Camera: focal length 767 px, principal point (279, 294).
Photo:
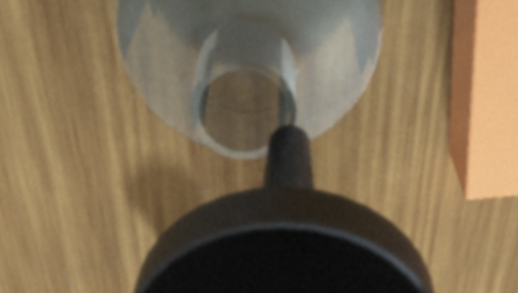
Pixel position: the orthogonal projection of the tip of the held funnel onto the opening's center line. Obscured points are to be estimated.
(243, 113)

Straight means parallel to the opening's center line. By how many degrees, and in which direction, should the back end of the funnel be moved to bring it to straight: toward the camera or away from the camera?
2°, away from the camera

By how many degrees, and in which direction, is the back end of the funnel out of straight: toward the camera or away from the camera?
2°, toward the camera

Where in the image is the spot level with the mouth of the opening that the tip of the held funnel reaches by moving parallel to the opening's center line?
(289, 142)

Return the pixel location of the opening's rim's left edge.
(198, 111)

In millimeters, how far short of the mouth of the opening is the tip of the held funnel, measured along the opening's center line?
0.4 mm

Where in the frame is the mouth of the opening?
(243, 112)

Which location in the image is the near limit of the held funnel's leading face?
(290, 124)

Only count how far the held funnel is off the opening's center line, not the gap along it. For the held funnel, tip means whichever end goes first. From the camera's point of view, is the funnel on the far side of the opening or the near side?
The far side

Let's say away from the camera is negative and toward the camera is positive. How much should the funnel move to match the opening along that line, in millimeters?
+7.4 mm

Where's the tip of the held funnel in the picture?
(289, 143)

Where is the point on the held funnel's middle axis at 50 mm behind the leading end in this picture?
(285, 270)

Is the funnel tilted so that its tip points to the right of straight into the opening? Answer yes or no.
yes

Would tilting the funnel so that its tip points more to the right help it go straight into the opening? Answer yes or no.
no

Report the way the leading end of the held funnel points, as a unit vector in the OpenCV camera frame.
[0.02, -0.62, 0.78]
